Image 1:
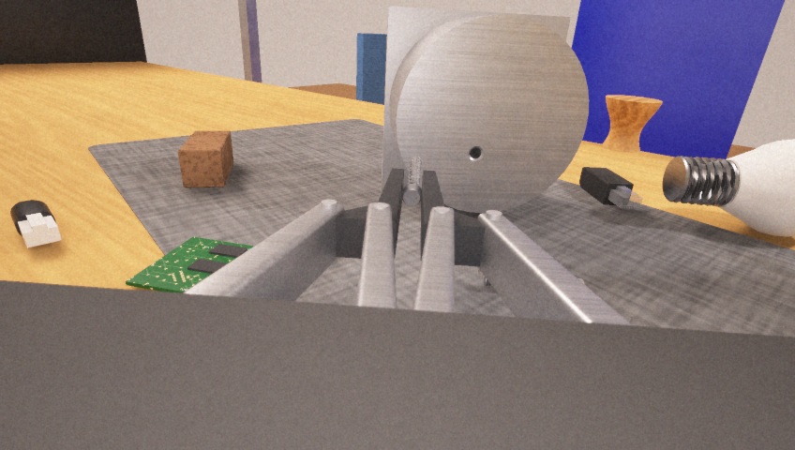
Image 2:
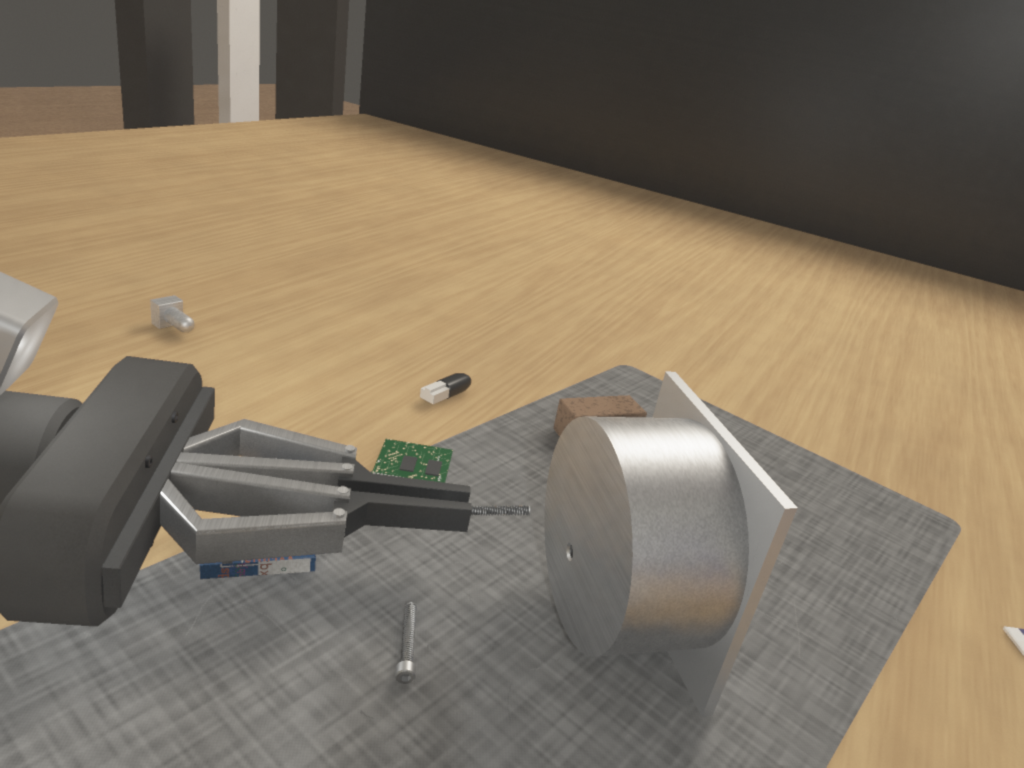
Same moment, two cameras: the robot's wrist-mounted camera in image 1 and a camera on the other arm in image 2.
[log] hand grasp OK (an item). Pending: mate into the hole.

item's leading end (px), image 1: (416, 160)
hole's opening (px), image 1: (476, 153)
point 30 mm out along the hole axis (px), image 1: (493, 172)
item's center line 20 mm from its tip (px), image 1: (413, 178)
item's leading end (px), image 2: (529, 510)
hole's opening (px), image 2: (569, 551)
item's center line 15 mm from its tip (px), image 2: (496, 510)
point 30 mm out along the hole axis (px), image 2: (500, 554)
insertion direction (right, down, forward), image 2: [0.96, 0.03, 0.28]
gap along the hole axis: 9.0 mm
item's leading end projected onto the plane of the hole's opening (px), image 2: (548, 509)
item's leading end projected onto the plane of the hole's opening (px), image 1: (413, 155)

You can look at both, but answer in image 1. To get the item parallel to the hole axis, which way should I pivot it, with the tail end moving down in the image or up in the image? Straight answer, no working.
up

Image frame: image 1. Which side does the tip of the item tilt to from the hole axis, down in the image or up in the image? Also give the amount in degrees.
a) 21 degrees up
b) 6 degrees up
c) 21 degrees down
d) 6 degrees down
b

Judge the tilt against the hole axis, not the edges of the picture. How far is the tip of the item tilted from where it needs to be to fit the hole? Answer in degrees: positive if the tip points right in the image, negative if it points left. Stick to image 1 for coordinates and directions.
+10°

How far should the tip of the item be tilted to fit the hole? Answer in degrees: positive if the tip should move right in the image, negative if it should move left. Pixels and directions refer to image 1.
-10°
